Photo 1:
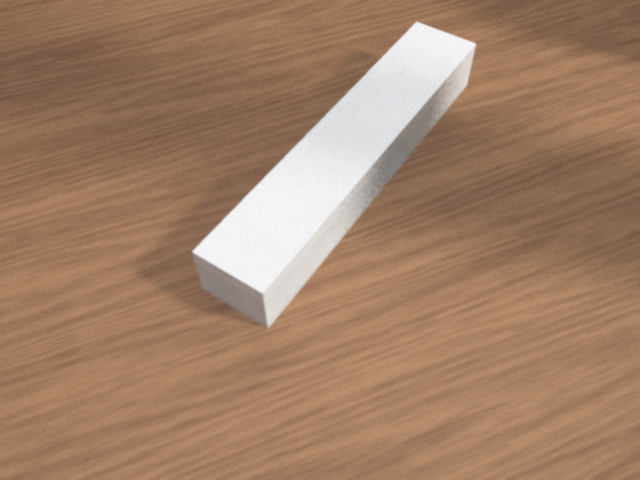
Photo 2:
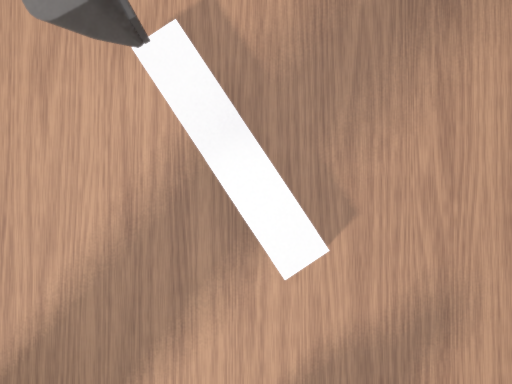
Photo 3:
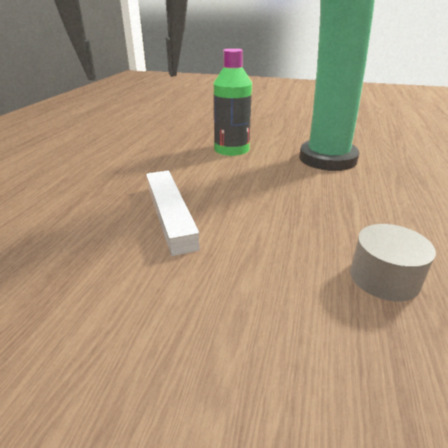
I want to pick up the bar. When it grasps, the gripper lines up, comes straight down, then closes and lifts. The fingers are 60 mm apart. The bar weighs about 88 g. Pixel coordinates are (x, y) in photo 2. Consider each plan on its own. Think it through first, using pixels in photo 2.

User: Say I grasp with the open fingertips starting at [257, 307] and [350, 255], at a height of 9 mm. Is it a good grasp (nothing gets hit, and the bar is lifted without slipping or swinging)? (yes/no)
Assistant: Way in: clear.
The fingers overlap it by 13 mm from their tips.
They only catch its edge, so the first finger pushes it aside.
Answer: no

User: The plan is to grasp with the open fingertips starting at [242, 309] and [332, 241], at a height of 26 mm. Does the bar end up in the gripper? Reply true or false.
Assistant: Way in: clear.
Between the pads: nothing. They close 4 mm short of it.
Answer: false
